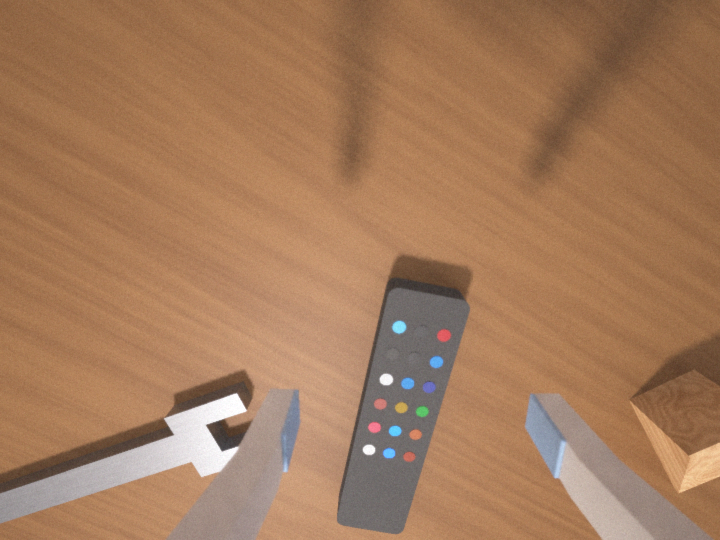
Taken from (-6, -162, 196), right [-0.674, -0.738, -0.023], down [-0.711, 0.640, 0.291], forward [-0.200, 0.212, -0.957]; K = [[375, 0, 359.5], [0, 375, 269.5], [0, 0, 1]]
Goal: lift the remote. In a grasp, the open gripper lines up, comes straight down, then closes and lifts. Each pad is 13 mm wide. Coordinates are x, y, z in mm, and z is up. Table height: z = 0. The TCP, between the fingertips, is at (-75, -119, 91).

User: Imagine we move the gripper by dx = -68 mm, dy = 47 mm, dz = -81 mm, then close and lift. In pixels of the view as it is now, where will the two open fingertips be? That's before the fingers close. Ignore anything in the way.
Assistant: (348, 435) and (473, 437)

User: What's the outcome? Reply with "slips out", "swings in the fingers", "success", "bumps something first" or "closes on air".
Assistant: success

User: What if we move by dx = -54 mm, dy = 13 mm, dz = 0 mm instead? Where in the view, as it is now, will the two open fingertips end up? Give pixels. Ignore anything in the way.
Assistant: (378, 518) and (584, 523)

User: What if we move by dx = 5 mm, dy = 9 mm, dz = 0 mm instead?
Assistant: (269, 411) and (495, 415)
